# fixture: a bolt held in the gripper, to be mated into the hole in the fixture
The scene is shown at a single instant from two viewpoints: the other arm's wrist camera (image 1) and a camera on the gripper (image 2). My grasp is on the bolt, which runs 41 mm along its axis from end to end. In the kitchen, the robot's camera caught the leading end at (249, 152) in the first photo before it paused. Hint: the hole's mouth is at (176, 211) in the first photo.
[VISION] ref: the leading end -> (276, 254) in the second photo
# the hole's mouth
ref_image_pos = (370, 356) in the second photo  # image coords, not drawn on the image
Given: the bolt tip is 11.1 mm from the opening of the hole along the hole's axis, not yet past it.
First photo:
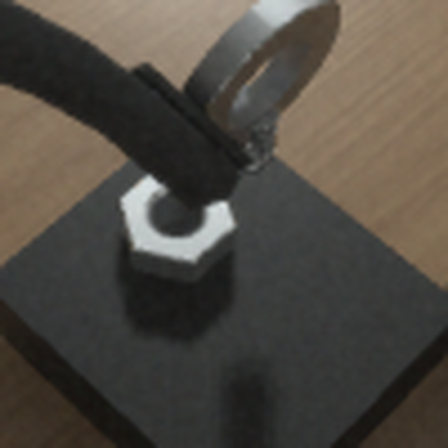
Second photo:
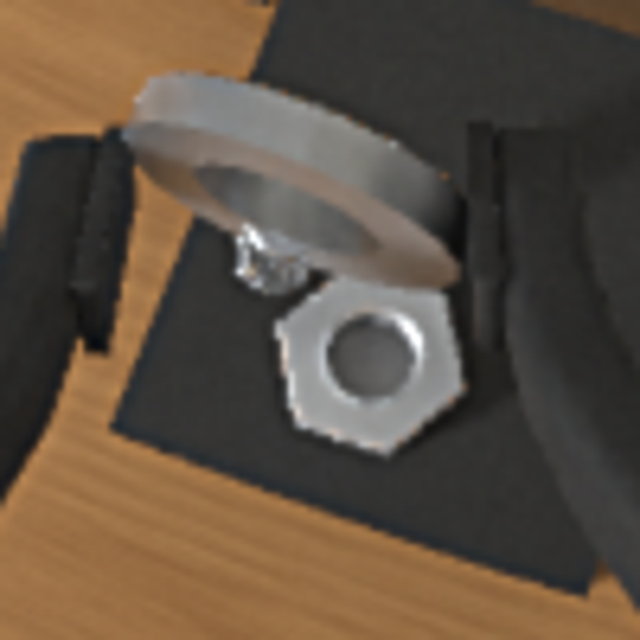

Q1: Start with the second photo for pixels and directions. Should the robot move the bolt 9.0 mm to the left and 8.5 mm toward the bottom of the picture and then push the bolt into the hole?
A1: No. That move goes the wrong way. Swing the bolt's upper end 7° to the left and 4° toward the bottom of the picture, pivoting on its leading end. Shift the bolt 9.0 mm to the right and 8.5 mm toward the bottom of the picture. Then slide it straight in.
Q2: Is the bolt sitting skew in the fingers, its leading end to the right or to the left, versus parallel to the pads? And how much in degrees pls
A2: left, 9°
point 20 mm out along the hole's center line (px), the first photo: (175, 144)
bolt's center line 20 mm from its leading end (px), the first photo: (255, 93)
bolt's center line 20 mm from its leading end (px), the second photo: (292, 202)
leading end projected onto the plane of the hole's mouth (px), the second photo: (282, 272)
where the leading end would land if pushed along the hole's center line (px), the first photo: (246, 188)
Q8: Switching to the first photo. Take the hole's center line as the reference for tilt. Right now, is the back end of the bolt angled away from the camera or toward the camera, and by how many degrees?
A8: Toward the camera, 8 degrees
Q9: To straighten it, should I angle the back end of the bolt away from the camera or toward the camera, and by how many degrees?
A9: Away from the camera, 8 degrees
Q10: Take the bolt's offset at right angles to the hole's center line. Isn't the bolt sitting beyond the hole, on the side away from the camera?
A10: Yes
